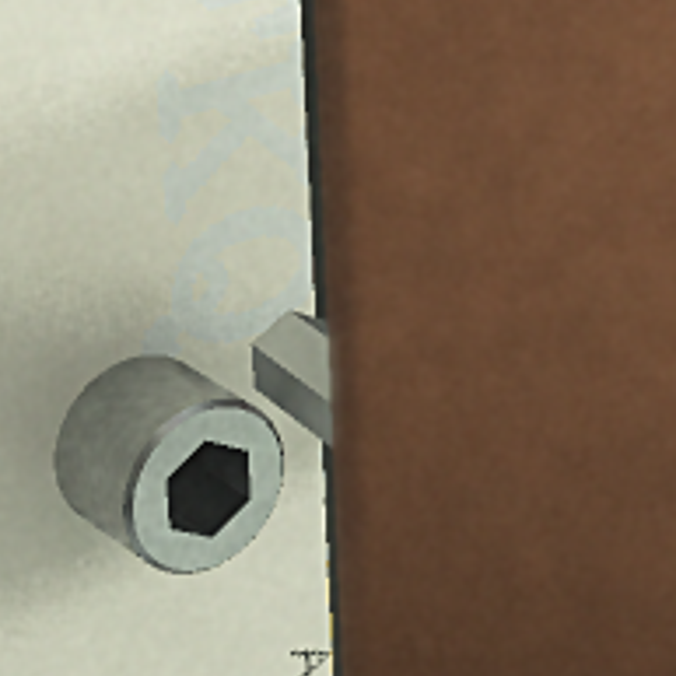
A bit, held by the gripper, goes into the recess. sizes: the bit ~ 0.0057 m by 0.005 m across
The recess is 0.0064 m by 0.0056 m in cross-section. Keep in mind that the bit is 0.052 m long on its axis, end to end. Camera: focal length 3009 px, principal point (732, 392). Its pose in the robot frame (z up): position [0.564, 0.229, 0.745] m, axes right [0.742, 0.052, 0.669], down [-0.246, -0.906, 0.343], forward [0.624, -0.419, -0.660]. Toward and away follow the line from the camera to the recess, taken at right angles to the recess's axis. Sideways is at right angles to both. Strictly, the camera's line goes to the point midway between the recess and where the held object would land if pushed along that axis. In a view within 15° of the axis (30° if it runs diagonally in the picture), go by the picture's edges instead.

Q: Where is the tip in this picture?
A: (288, 352)

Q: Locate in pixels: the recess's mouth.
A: (209, 489)

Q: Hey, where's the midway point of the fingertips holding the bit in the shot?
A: (611, 530)

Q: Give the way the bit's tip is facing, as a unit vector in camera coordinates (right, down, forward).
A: [-0.60, -0.37, 0.71]

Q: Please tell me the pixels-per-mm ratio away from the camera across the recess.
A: 13.2

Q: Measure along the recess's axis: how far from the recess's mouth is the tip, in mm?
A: 1.2 mm

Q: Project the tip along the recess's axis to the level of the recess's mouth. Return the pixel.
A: (276, 345)

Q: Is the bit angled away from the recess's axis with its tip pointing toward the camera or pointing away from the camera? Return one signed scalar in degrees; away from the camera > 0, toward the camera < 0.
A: 4

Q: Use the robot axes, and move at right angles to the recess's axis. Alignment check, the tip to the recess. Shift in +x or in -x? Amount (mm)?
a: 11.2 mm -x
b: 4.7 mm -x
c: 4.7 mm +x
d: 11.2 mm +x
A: b

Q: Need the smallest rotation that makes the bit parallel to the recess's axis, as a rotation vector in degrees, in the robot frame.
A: [-1, 5, 0]

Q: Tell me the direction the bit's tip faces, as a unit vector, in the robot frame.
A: [0.09, 0.01, -1.00]

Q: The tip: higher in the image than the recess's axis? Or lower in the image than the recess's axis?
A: higher

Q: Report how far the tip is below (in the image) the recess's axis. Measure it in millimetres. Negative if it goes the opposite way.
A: -9.0

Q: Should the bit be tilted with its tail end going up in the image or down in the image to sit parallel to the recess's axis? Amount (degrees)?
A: up, 4 degrees

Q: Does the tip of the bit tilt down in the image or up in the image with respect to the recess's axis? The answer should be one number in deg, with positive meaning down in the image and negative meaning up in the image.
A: -4

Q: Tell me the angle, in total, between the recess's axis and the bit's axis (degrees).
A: 5 degrees
